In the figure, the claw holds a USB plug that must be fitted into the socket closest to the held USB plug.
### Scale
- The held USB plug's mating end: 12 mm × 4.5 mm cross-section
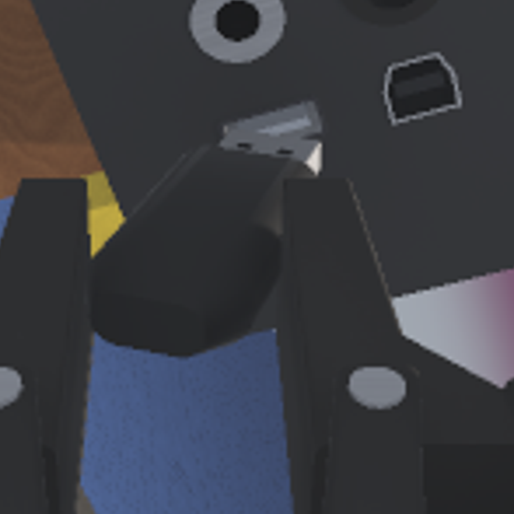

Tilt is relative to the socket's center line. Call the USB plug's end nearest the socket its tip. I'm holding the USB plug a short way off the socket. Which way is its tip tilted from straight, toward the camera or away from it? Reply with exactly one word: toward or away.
away
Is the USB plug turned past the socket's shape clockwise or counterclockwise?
clockwise
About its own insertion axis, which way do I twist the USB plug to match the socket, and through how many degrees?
Counterclockwise, through 18 degrees.
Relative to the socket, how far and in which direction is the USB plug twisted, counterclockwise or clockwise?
It's twisted 18° clockwise.
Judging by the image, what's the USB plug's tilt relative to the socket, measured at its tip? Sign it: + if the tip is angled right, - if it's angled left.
18°
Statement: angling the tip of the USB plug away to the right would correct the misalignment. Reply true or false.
false
